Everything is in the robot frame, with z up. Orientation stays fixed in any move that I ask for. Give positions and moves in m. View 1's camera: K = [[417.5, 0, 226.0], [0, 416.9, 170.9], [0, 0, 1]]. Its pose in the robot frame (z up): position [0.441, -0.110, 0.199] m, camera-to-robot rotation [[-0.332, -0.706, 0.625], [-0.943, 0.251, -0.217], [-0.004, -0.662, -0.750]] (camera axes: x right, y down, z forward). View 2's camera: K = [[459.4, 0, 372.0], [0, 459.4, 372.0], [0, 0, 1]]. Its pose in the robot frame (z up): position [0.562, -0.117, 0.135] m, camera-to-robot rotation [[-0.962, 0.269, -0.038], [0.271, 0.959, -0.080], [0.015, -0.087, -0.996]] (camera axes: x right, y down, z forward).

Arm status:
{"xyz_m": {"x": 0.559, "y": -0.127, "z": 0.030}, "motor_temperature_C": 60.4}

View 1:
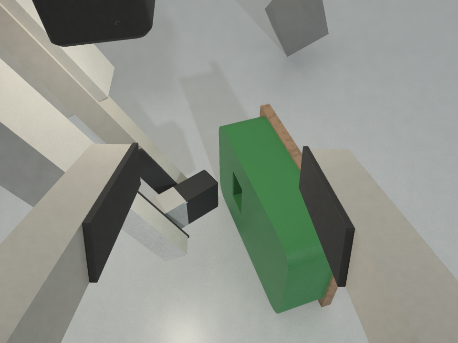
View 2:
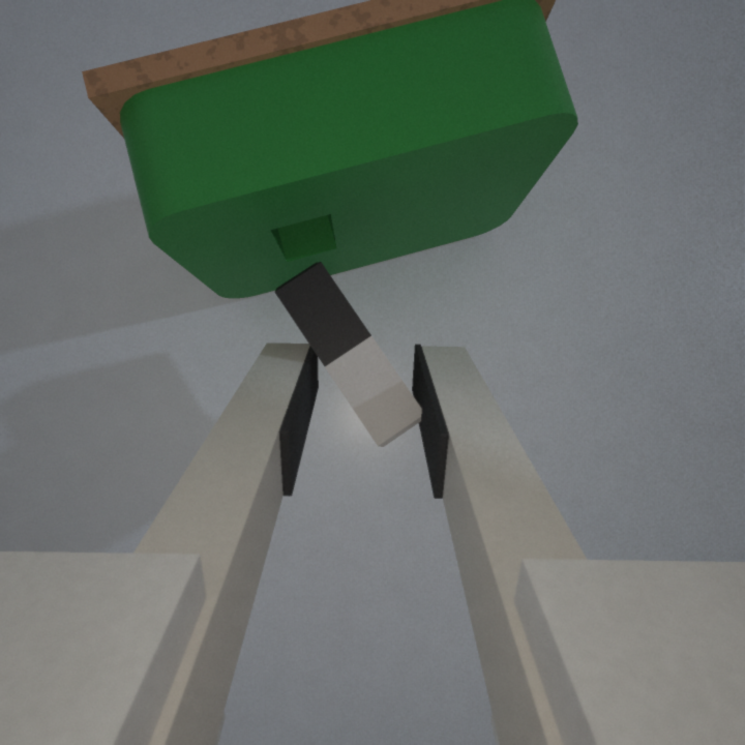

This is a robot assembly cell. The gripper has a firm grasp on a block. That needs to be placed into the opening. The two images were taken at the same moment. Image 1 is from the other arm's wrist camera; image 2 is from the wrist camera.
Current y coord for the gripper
-0.127 m
